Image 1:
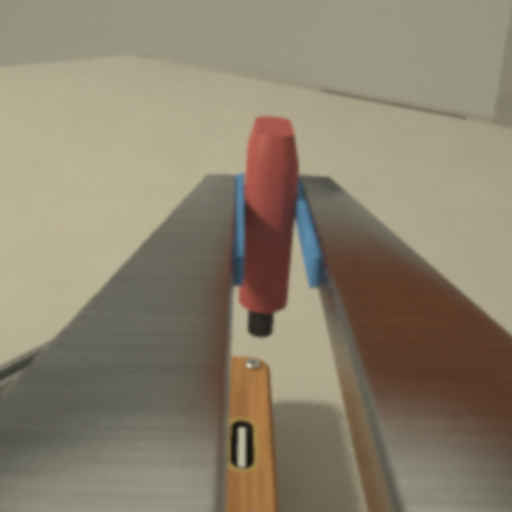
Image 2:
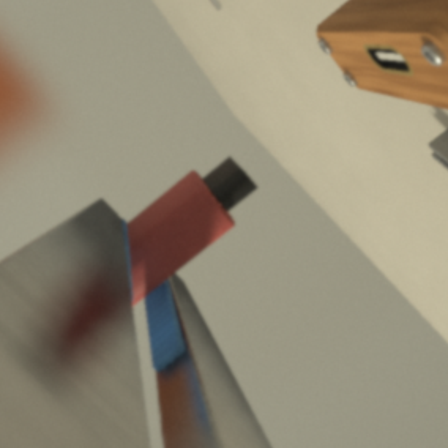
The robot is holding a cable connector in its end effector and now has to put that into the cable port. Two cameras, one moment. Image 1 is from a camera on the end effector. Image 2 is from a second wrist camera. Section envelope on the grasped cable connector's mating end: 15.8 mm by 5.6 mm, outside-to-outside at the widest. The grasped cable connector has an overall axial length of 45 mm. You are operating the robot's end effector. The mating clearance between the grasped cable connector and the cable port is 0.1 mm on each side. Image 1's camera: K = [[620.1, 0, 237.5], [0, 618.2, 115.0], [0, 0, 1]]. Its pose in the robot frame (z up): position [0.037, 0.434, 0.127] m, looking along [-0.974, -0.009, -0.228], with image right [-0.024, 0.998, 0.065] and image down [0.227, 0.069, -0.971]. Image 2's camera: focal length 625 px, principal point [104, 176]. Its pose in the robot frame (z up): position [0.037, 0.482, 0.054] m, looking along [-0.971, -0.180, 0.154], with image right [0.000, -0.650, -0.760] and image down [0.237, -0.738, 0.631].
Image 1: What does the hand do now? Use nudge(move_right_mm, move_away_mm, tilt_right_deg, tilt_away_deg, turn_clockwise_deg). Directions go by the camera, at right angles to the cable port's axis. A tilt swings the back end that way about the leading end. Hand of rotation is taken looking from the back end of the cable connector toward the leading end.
nudge(-1.7, 3.2, 0, 0, 0)
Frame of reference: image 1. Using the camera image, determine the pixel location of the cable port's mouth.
[242, 443]
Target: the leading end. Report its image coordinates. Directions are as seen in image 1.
[259, 318]
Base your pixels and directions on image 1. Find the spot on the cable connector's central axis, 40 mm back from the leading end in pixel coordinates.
[272, 148]
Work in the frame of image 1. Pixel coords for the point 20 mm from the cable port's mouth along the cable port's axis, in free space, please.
[247, 371]
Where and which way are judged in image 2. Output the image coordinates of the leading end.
[243, 171]
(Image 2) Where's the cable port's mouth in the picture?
[387, 59]
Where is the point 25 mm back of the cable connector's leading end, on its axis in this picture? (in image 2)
[150, 246]
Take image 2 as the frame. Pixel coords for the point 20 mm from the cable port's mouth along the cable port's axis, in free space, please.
[307, 123]
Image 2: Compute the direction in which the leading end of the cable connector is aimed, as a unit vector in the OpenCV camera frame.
[0.76, -0.64, -0.15]
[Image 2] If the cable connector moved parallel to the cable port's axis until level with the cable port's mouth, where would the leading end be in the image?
[390, 54]
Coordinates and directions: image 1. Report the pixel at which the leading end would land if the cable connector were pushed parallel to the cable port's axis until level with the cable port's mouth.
[248, 454]
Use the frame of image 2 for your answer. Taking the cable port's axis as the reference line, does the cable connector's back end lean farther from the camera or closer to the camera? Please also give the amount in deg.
0°
